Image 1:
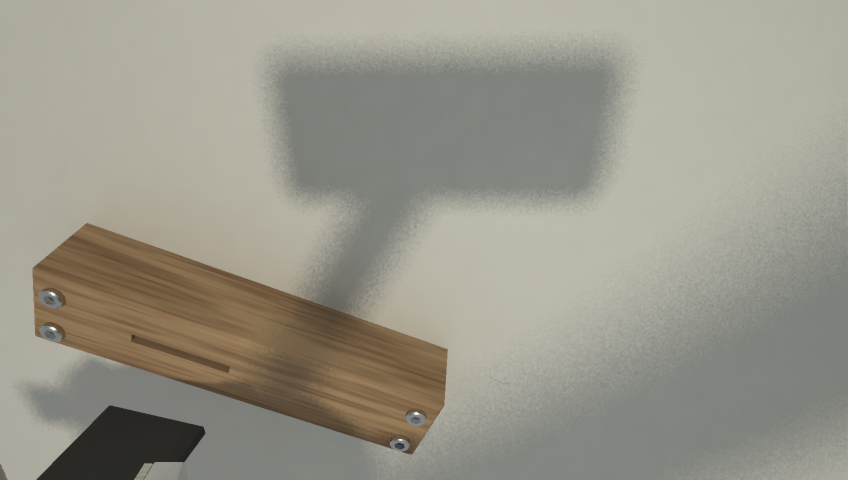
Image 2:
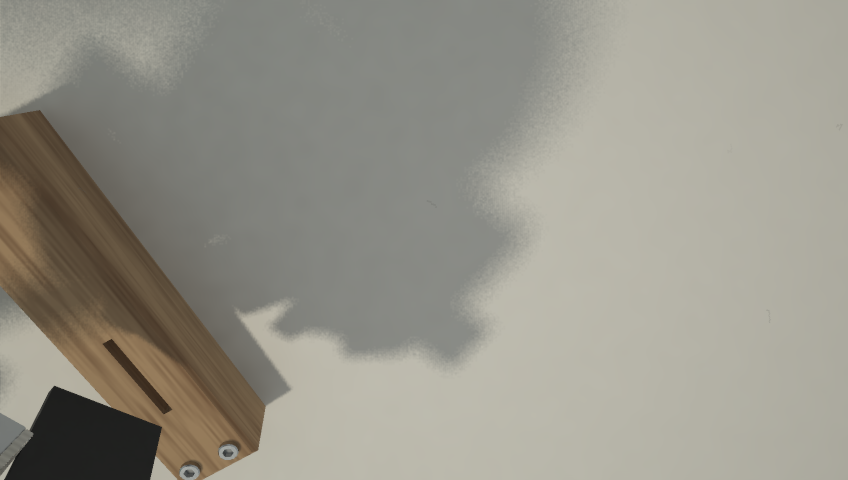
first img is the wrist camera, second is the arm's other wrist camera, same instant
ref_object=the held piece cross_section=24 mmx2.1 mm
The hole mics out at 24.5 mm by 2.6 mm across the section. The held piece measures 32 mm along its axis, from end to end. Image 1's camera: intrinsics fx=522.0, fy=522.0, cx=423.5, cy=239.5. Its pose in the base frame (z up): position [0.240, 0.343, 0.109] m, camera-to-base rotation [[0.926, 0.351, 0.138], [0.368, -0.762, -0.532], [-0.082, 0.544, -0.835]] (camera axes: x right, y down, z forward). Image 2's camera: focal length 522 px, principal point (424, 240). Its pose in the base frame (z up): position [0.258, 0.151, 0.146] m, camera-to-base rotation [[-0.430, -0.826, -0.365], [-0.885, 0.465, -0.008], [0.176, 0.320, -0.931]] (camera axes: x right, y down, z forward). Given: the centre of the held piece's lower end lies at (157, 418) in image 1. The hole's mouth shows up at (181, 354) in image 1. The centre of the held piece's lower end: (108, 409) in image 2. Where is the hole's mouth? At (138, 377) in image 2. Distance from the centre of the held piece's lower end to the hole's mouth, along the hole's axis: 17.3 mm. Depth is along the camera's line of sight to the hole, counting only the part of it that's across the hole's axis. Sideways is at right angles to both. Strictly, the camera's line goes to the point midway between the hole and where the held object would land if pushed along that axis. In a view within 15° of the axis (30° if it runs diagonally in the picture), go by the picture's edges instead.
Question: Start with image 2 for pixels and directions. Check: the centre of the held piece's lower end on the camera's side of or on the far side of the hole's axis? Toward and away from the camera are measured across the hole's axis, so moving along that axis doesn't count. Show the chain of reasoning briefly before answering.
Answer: Image 2: leading end at (108, 409), hole at (138, 377)
Image 1: leading end at (157, 418), hole at (181, 354)
Let g be the gap along the axis, d the offset away from image 2's camera, and s the offset to the right in image 2
s ≈ -2.1 mm
In image 2 it looks 8.2 mm out along the axis: 0.59 g + 0.81 d + 0.01 s = 8.2
In image 1 it looks 14.0 mm out along the axis: 0.8 g - 0.44 d + 0.42 s = 14.0
Solving: g = 17.3 mm, d = -2.4 mm
=> Camera's side

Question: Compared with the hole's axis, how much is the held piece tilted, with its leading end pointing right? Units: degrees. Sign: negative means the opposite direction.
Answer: -9

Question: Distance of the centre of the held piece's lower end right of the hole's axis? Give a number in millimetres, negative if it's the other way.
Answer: -2.1

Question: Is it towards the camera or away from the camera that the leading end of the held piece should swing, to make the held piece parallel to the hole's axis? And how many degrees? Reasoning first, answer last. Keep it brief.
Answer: Leading end at (108, 409)
10 mm back along its center line: (95, 445)
If it were straight, that would be at (89, 440)
The difference has a component of 2.9 px away from the camera
At about 4.28 px/mm, that's 2.9 / 4.28 = 0.7 mm
Its back end leans asin(0.7 / 10) = 4° that way, so its leading end points towards the camera
=> Away, 4°

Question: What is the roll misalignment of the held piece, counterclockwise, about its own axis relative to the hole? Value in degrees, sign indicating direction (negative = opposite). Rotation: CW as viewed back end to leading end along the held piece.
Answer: 22
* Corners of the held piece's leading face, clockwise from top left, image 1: (110, 404), (204, 426), (206, 432), (112, 411)
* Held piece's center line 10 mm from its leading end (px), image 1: (124, 456)
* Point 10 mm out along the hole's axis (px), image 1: (160, 385)
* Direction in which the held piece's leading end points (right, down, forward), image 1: [0.24, -0.49, 0.84]
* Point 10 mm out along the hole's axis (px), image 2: (124, 401)
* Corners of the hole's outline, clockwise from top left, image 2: (102, 343), (111, 338), (172, 409), (163, 414)
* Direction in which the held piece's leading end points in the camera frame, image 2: [-0.26, -0.45, 0.86]
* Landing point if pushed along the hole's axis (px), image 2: (135, 366)
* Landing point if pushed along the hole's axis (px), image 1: (192, 361)
